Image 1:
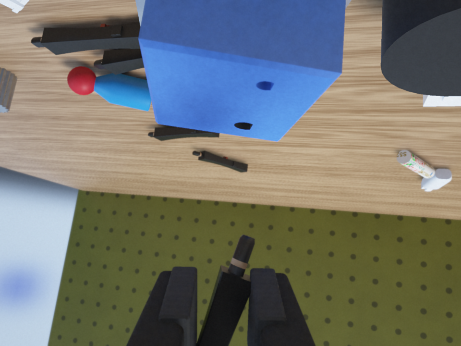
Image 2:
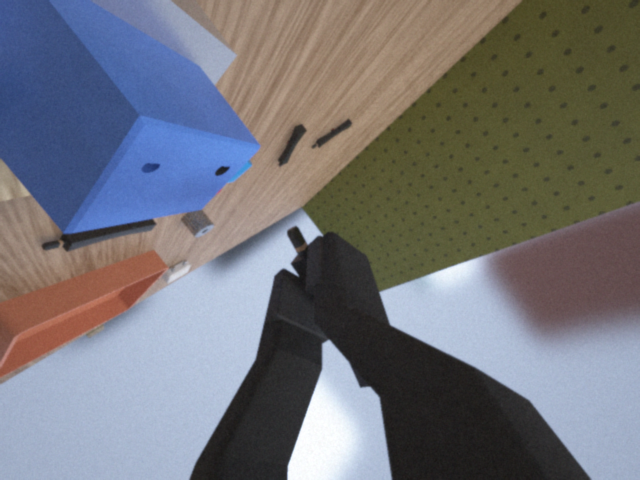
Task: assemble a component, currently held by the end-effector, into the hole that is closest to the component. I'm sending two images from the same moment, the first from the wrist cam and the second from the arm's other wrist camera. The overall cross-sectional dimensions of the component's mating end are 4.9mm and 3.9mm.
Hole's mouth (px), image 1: (244, 126)
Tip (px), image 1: (250, 236)
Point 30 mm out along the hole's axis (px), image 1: (232, 243)
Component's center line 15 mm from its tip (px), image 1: (229, 294)
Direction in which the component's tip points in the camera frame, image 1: [0.35, -0.93, 0.12]
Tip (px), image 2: (291, 228)
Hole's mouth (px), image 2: (222, 170)
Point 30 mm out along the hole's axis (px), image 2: (281, 244)
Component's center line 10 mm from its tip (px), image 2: (305, 254)
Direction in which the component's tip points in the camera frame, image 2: [-0.44, -0.87, -0.23]
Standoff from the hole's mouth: 27.8 mm
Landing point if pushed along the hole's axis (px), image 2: (239, 160)
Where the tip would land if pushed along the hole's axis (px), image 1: (260, 133)
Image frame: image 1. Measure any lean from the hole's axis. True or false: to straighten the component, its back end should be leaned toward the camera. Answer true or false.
true
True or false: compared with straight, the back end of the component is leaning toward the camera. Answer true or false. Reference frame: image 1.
false
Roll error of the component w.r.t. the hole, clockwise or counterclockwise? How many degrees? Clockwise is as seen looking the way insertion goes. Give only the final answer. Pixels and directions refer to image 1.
2.9 deg counterclockwise
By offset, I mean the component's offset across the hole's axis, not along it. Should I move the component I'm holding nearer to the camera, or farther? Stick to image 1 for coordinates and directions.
I should move it nearer.
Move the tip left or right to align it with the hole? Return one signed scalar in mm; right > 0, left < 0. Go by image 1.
-4.3
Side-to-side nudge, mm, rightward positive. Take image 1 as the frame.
-4.3 mm
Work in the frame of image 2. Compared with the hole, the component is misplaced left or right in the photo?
Right
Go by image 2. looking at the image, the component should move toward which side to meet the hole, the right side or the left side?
the left side
